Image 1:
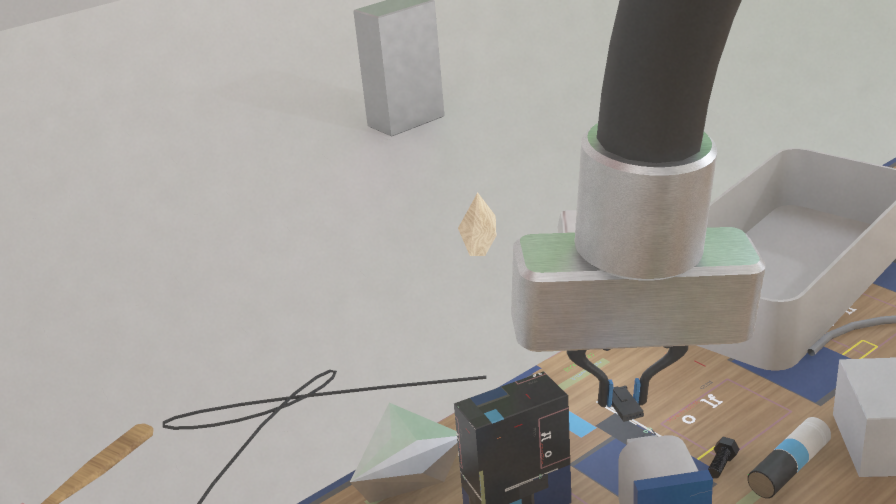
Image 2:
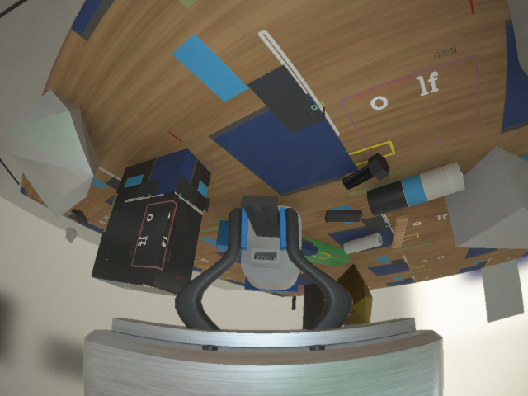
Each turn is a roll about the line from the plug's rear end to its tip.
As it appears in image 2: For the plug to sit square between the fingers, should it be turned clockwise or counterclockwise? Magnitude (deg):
counterclockwise, 8°
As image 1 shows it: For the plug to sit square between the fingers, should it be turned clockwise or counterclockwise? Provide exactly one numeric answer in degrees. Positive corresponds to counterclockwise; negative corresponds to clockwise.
-8
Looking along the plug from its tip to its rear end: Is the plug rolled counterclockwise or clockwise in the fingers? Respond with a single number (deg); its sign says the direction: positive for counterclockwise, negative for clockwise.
+8
